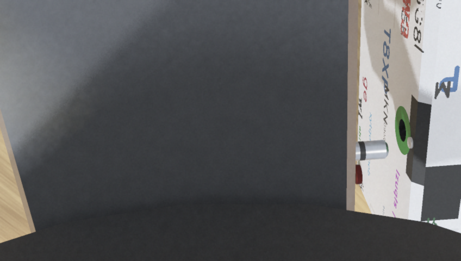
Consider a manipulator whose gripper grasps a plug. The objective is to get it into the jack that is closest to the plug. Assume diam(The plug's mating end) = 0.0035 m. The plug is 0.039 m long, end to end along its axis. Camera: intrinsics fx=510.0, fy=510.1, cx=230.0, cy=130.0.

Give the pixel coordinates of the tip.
(386, 148)

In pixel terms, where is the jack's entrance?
(402, 130)

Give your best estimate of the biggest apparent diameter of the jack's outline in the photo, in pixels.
23 px

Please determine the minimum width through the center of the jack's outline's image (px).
7 px

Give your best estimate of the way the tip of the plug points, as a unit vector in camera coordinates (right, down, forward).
[1.00, -0.08, -0.03]

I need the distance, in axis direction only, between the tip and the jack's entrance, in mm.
3.4 mm

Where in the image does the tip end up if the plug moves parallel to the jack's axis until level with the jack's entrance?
(405, 147)

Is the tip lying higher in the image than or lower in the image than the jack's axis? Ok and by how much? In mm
Lower, 3.2 mm
